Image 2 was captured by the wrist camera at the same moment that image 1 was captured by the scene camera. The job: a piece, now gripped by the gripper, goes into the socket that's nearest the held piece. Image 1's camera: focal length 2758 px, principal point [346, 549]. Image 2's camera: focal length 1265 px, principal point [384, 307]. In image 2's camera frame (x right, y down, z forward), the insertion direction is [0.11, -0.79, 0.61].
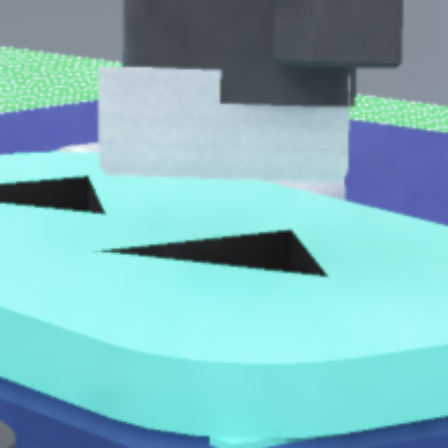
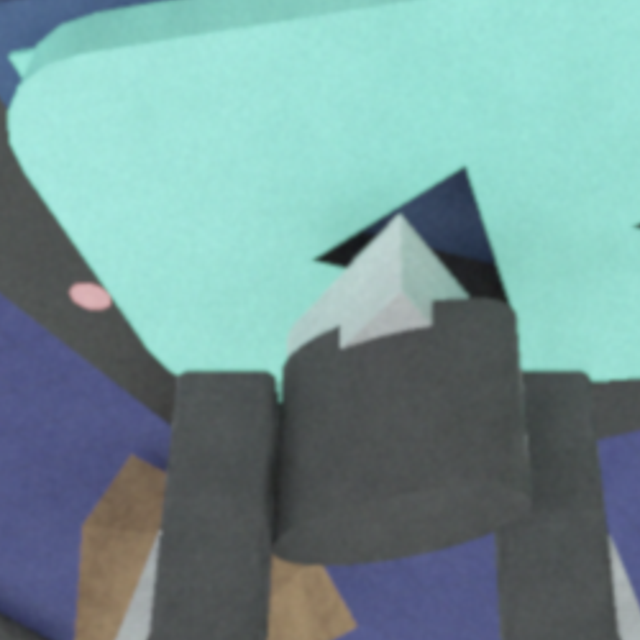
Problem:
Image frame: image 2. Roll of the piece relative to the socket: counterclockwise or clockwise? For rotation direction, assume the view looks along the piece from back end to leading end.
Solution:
Counterclockwise
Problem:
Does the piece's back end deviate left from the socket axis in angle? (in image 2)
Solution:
No
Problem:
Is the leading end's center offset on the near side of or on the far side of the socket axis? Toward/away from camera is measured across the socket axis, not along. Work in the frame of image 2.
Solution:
Near side
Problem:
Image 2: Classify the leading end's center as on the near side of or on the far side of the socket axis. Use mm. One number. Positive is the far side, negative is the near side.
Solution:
-2
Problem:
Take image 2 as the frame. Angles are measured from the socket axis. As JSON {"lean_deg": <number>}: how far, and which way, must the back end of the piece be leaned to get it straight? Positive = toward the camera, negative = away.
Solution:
{"lean_deg": 2}
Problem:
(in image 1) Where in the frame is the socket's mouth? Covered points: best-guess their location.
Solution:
[238, 251]
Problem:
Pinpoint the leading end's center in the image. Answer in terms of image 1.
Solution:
[234, 176]
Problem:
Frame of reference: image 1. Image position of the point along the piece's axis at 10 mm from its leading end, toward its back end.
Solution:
[236, 69]
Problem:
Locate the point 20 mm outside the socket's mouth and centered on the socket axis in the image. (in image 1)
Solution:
[243, 44]
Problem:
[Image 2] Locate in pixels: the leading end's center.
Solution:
[395, 291]
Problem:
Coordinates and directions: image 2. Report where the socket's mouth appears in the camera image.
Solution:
[428, 248]
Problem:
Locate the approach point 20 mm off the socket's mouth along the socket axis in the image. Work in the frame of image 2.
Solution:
[412, 396]
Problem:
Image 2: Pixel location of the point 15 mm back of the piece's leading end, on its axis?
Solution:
[396, 412]
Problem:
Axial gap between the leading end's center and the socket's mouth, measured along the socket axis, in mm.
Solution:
8 mm
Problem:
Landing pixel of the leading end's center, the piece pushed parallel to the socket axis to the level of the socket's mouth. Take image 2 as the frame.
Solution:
[402, 236]
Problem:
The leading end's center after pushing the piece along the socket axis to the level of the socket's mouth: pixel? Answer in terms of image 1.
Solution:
[232, 258]
